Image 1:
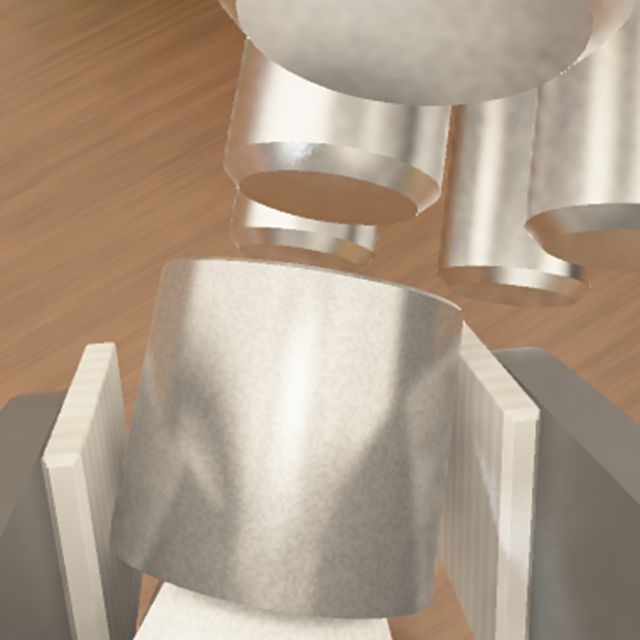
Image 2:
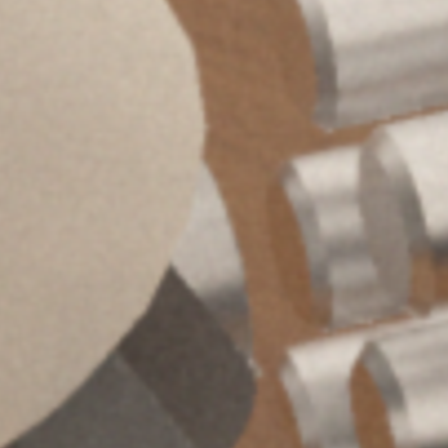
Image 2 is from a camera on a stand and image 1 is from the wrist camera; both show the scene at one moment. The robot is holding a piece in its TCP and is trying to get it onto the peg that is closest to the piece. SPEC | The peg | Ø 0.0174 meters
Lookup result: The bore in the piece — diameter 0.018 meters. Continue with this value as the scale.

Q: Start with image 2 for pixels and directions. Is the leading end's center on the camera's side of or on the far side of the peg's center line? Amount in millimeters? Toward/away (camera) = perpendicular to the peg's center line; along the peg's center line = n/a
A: 0 mm
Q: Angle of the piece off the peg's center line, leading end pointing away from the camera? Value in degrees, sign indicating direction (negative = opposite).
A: 0
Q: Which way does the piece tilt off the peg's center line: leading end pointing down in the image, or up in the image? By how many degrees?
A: 0 deg
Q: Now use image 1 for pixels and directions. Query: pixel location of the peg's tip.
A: [327, 200]
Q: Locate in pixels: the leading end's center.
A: [311, 291]
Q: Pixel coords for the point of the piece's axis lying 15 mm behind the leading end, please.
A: [279, 493]
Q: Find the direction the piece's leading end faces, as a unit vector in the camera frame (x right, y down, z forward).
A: [0.16, -0.96, 0.21]
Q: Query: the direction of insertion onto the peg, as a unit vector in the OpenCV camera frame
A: [0.16, -0.96, 0.21]
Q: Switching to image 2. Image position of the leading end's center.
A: [217, 265]
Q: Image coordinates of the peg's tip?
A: [288, 249]
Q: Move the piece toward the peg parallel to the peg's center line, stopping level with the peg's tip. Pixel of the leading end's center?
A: [288, 248]
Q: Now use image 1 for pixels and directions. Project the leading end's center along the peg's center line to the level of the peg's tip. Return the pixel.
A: [325, 200]
